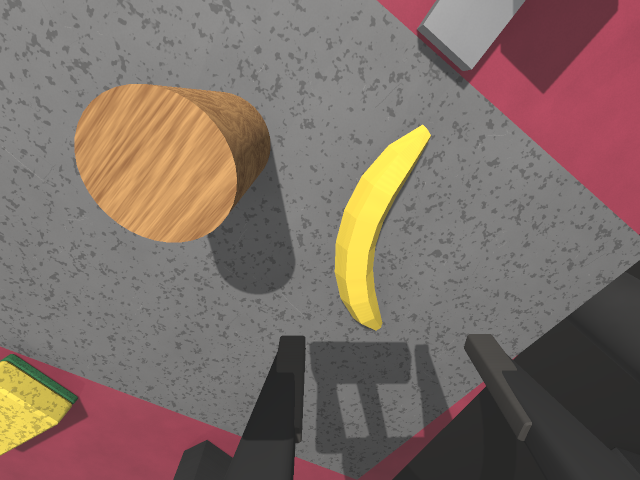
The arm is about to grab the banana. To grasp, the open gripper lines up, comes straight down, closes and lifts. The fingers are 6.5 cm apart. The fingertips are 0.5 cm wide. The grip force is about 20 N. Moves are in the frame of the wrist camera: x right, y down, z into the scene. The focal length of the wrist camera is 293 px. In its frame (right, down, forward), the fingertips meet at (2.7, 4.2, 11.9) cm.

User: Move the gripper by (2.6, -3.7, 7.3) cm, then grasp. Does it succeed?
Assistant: No
